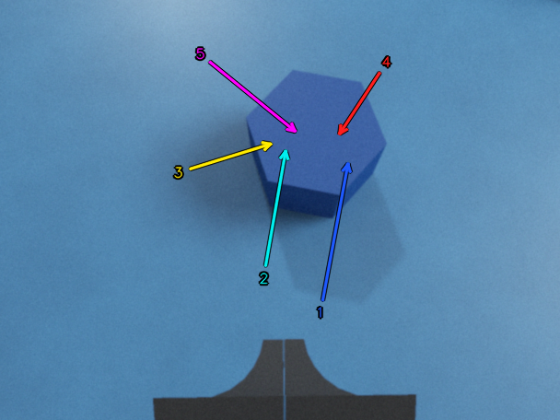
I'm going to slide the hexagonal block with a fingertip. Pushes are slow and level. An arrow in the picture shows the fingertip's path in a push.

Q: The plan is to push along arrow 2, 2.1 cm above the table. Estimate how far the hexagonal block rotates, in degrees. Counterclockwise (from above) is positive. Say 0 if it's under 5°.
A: -18

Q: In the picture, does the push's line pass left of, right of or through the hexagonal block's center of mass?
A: Left of it
